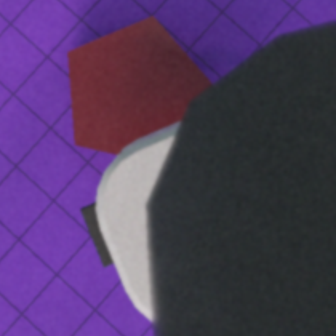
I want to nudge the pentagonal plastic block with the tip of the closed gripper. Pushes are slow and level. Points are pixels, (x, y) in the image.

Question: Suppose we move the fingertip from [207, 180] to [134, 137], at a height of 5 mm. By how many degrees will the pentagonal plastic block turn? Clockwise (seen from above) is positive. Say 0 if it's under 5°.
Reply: 25
